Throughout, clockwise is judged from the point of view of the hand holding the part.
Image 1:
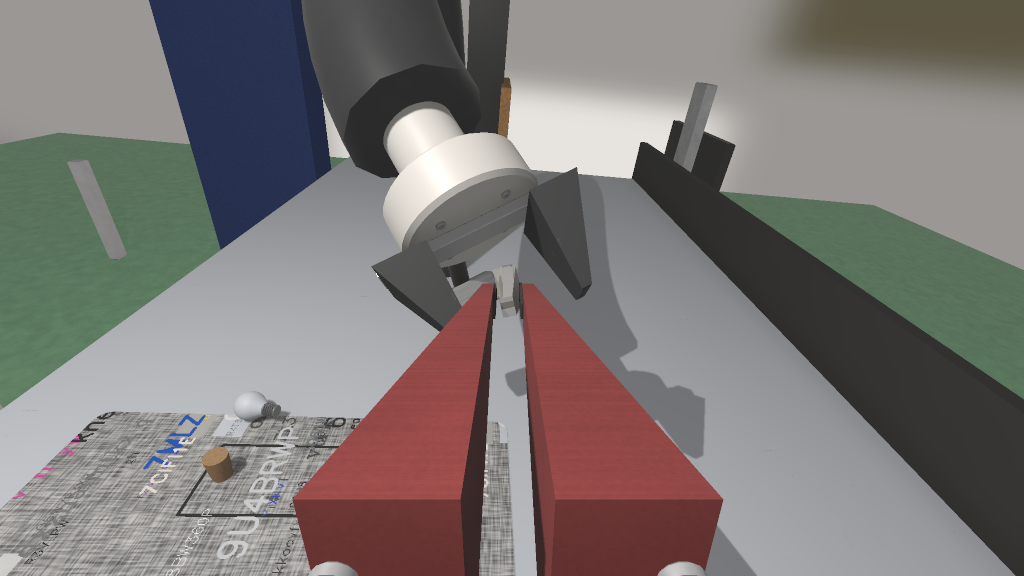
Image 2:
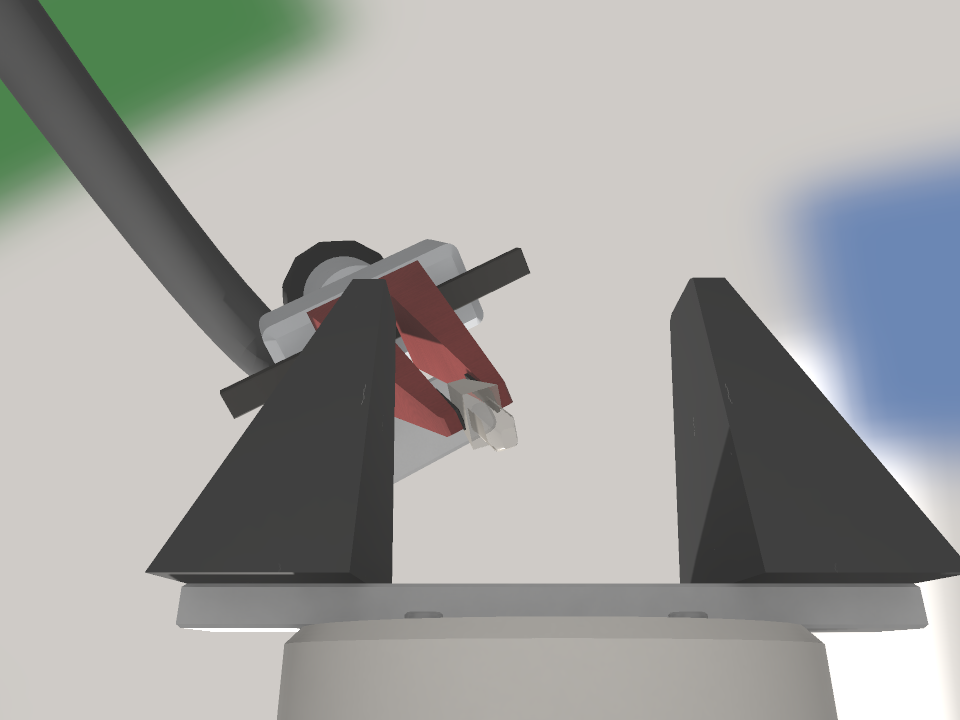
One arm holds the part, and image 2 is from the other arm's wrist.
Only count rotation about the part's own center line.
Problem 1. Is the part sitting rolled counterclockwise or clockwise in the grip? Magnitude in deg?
counterclockwise, 12°

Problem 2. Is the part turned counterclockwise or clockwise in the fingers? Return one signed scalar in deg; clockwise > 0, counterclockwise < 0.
-12
